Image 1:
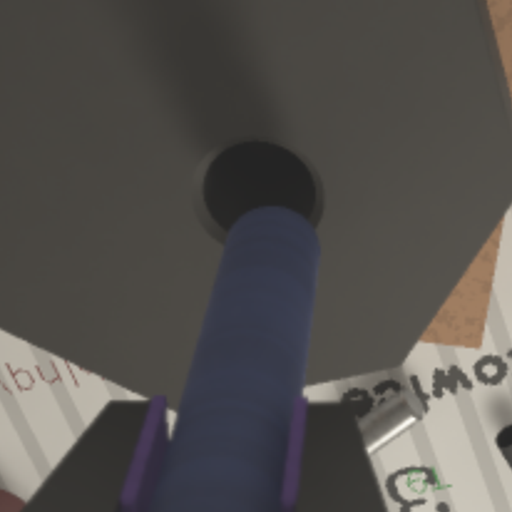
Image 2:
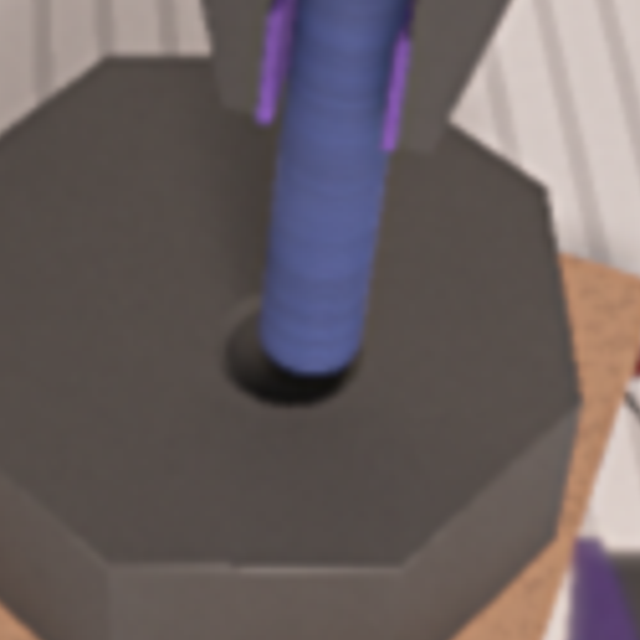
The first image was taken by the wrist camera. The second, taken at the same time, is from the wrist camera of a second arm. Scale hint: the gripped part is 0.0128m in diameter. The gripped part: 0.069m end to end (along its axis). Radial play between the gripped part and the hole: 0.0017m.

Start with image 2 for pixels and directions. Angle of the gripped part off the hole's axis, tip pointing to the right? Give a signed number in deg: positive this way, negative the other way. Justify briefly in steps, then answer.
Tip at (309, 334)
50 mm back along its center line: (347, 43)
If it were straight, that would be at (330, 56)
The difference has a component of 16.1 px to the right
At about 8.93 px/mm, that's 16.1 / 8.93 = 1.8 mm
Its rear end leans asin(1.8 / 50) = 2° that way, so its tip points to the left
Answer: -2
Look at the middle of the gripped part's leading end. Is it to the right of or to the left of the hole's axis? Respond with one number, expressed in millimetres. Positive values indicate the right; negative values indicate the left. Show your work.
Tip at (309, 334), hole at (288, 348)
Gap along the axis ≈ 8.1 mm
Pushed straight in, it lands at (306, 374)
Its miss has a component of 19.4 px to the right
Scale that way ≈ 7.87 px/mm
Offset = 19.4 / 7.87 = 2.5 mm
Answer: 2.5
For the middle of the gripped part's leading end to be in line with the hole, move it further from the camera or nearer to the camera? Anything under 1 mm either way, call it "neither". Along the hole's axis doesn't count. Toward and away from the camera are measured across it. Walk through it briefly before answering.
Image 2: tip at (309, 334), hole at (288, 348)
Image 1: tip at (273, 247), hole at (257, 197)
Let g be the gap along the axis, d the offset away from image 2's camera, and s the offset to the right in image 2
s ≈ 2.5 mm
In image 2 it looks 1.9 mm out along the axis: 0.61 g + 0.79 d = 1.9
In image 1 it looks 6.0 mm out along the axis: 0.47 g - 0.8 d - 0.38 s = 6.0
Solving: g = 8.2 mm, d = -3.9 mm
Answer: Further
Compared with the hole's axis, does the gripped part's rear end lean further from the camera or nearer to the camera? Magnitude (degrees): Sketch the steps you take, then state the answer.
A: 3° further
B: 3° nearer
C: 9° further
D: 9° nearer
If it were straight, the gripped part would be seen about 38° from end-on
It's seen about 41° from end-on
Its rear end leans 41 - 38 = 3° further from the camera, so its tip points nearer to the camera
Answer: A
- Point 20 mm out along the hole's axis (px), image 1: (237, 270)
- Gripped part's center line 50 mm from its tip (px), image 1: (226, 479)
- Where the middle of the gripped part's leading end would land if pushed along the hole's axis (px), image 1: (280, 219)
